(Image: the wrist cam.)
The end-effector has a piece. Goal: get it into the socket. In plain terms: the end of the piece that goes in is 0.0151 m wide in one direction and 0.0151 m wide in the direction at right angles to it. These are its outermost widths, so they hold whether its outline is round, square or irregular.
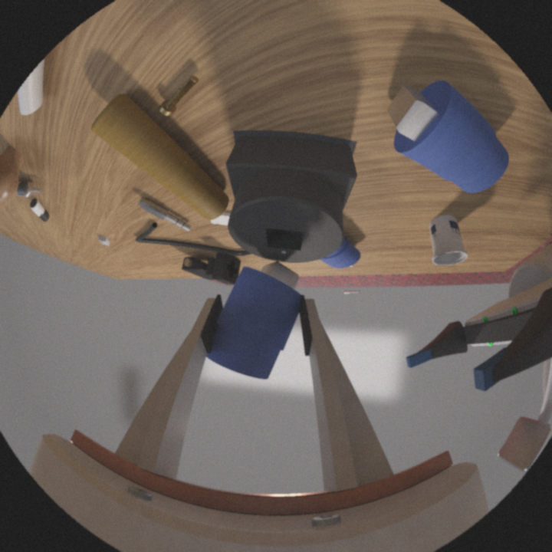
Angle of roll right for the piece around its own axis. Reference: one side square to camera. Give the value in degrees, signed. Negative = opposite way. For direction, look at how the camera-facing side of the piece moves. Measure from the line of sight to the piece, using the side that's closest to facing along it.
24

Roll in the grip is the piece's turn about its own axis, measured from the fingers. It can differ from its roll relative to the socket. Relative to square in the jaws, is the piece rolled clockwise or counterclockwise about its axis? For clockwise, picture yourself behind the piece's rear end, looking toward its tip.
clockwise

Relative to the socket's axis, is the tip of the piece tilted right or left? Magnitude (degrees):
right, 16°

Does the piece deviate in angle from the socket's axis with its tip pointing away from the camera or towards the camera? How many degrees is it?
towards, 3°

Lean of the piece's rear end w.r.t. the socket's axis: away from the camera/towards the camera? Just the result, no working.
away

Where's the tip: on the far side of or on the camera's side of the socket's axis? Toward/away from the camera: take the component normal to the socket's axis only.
far side

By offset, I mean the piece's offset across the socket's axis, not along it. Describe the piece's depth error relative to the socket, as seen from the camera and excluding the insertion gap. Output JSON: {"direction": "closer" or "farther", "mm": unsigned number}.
{"direction": "farther", "mm": 22}

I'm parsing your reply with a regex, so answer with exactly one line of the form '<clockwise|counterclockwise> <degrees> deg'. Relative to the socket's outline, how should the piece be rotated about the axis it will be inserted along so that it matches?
counterclockwise 31 deg
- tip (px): (281, 269)
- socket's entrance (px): (284, 240)
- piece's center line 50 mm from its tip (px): (242, 358)
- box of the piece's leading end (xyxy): [266, 261, 298, 276]
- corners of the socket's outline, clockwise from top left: (265, 228), (304, 232), (300, 250), (267, 247)
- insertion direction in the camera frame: [0.11, -0.93, 0.36]
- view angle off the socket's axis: 59°
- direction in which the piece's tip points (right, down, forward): [0.39, -0.88, 0.29]
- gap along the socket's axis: 5 mm
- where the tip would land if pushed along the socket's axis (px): (282, 261)
